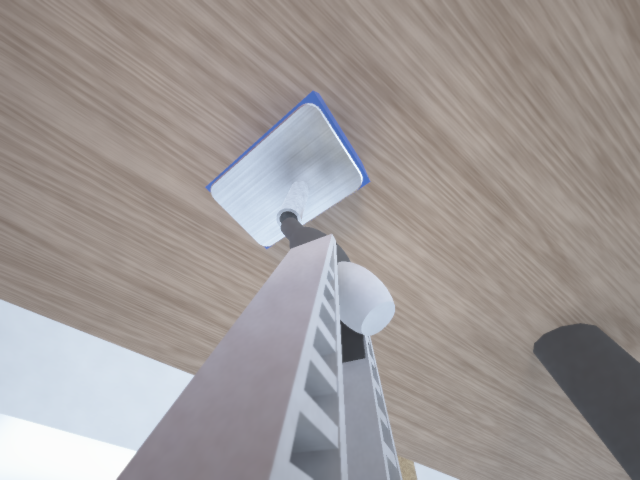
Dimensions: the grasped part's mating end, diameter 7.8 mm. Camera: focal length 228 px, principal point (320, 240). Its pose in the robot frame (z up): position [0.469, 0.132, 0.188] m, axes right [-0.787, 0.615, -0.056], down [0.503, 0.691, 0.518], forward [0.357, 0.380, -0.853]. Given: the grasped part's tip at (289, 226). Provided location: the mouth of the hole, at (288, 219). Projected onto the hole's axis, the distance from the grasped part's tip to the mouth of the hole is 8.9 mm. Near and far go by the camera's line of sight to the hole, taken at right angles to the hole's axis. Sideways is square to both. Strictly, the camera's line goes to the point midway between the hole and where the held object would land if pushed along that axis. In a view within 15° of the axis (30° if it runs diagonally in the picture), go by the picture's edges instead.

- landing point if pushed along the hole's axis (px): (292, 216)
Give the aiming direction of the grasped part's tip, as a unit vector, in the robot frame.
[0.43, -0.30, -0.85]
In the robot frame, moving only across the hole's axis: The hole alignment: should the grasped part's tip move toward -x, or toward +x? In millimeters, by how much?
+x, 2.5 mm
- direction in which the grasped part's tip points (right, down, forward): [-0.47, -0.43, 0.77]
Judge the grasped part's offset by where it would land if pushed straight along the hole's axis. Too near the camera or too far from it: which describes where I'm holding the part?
Too near the camera.
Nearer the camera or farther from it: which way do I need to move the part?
Farther from it.
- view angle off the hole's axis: 28°
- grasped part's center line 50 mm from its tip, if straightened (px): (250, 331)
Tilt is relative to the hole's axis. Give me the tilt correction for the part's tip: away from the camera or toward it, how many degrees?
Toward the camera, 15°
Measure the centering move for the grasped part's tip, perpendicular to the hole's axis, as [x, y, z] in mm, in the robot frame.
[2.5, 0.0, 0.0]
